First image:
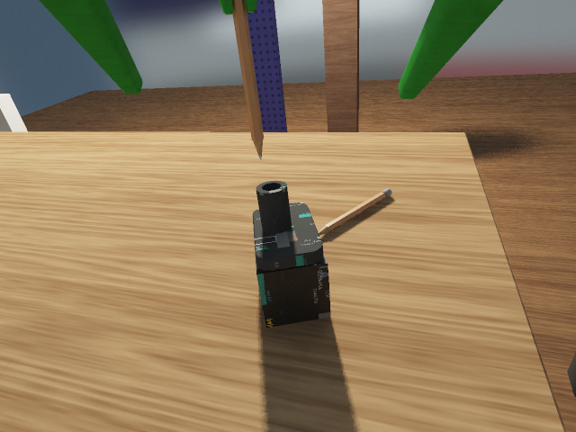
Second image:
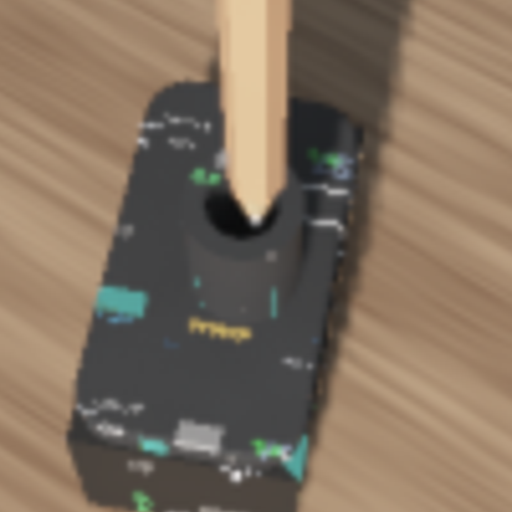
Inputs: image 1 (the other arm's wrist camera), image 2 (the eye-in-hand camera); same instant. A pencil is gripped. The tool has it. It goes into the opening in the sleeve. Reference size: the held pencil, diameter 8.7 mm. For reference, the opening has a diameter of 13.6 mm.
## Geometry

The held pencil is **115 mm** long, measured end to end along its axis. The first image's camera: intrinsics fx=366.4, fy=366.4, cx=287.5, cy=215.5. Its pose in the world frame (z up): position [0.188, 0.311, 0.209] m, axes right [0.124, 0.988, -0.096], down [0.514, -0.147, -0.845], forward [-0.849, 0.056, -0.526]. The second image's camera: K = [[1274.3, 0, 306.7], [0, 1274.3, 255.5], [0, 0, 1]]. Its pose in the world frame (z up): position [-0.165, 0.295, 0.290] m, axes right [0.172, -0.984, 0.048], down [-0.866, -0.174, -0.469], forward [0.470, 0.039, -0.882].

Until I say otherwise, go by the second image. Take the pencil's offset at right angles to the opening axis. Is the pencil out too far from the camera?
No

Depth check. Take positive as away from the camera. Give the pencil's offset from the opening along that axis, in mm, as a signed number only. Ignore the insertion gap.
-12

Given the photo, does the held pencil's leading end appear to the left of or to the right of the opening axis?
right

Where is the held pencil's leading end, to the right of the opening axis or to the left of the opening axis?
right
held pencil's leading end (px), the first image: [260, 159]
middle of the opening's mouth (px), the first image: [271, 186]
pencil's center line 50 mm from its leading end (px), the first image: [250, 87]
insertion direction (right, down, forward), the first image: [0.11, 0.89, 0.45]
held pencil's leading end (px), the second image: [256, 220]
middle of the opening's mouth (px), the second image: [242, 203]
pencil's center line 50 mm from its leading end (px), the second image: [253, 62]
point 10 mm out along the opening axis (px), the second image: [241, 178]
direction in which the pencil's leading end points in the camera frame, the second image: [-0.03, 0.39, 0.92]
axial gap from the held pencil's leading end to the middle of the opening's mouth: 18 mm
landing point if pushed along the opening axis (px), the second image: [256, 261]
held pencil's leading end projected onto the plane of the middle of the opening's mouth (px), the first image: [264, 182]

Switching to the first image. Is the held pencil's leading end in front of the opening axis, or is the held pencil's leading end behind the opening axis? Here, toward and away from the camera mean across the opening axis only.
behind

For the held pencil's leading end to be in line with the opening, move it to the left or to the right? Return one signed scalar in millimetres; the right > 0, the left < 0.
5

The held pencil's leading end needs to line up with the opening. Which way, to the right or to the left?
right
